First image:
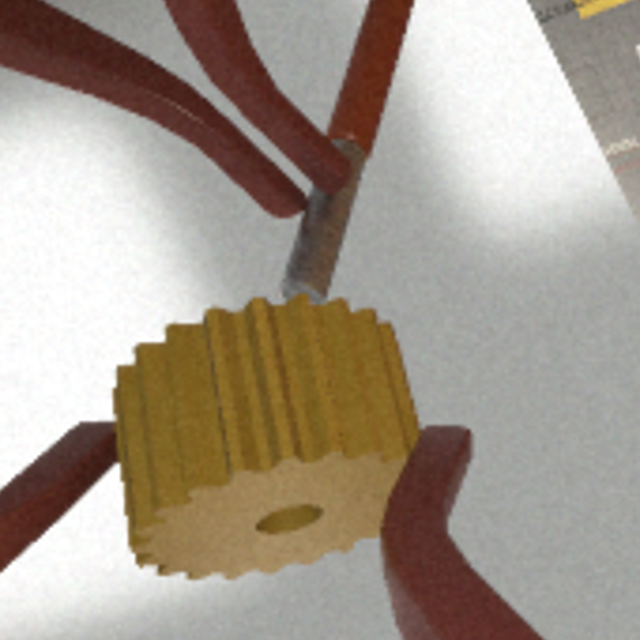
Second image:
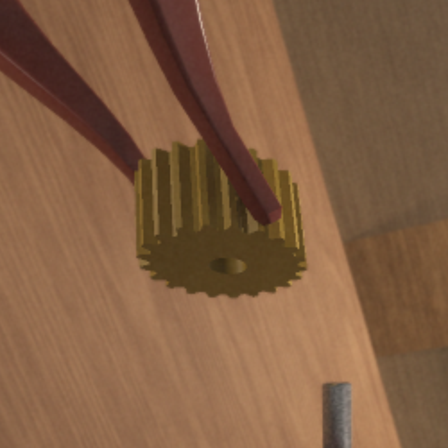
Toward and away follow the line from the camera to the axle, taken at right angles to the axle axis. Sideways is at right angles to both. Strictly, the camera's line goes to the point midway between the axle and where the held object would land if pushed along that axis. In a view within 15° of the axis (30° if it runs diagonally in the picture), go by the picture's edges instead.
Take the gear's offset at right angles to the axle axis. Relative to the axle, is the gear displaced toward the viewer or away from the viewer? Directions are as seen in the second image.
Toward the viewer

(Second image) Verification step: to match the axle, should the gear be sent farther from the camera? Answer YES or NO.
YES

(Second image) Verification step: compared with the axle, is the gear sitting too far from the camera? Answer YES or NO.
NO

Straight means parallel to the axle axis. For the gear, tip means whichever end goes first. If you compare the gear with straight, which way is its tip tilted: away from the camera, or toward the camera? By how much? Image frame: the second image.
Toward the camera, 23 degrees

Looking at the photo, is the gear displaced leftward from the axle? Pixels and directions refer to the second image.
Yes

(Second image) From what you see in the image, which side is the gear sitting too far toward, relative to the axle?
The left

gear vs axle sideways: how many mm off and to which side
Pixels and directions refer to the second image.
23.6 mm, left

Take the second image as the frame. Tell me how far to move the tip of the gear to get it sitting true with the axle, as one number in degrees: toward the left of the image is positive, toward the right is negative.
4°

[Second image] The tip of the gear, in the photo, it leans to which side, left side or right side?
right
